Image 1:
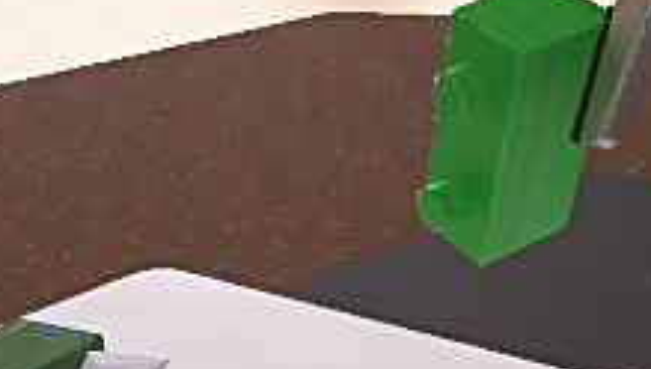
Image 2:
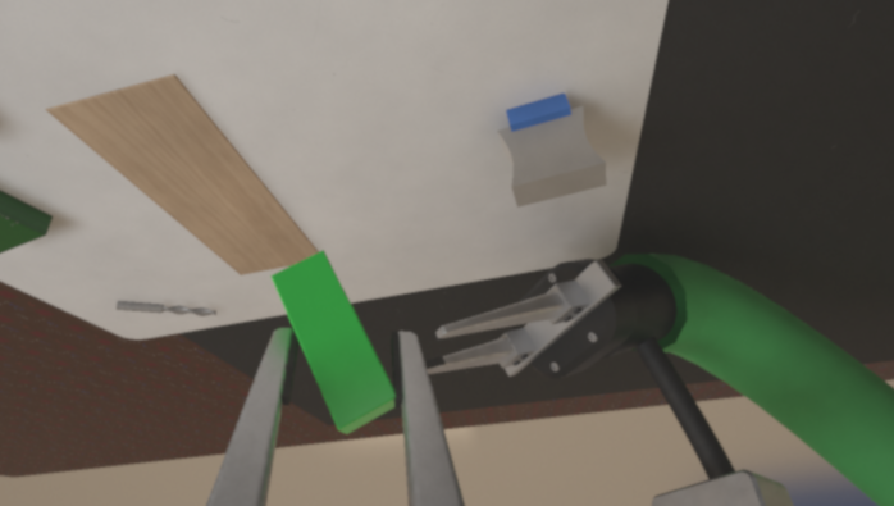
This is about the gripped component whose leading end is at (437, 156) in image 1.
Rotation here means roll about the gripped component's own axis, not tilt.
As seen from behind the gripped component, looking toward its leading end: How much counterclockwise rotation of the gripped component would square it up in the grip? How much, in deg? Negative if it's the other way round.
-28
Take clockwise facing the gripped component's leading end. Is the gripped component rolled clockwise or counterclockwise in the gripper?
Clockwise
